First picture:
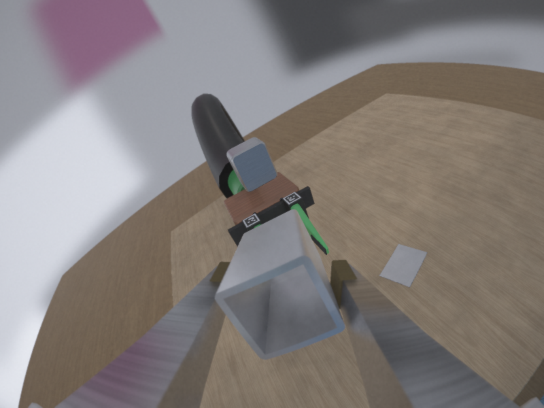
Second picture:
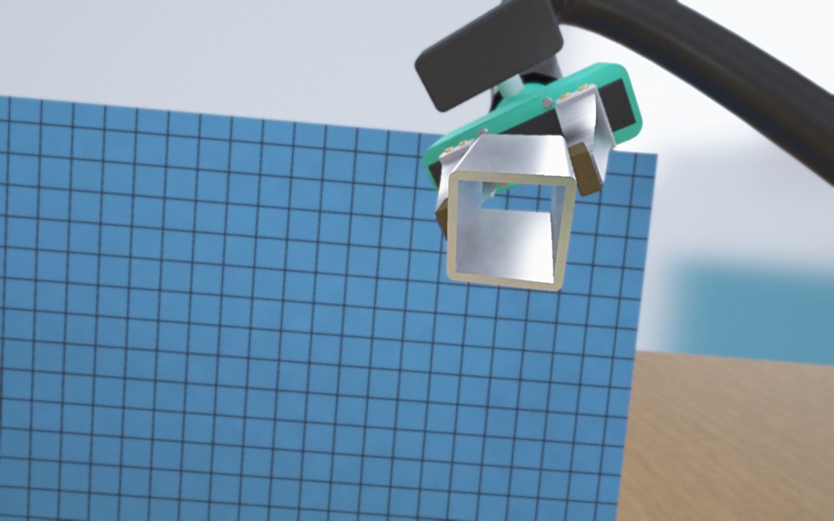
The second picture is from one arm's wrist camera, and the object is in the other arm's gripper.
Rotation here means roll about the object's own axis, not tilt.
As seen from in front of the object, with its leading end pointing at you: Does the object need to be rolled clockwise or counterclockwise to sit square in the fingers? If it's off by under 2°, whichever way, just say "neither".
counterclockwise
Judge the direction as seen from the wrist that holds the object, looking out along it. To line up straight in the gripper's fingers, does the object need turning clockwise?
yes
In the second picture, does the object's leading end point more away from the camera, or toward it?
toward
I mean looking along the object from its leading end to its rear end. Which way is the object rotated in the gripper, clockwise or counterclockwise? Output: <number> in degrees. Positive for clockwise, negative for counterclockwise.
26.2
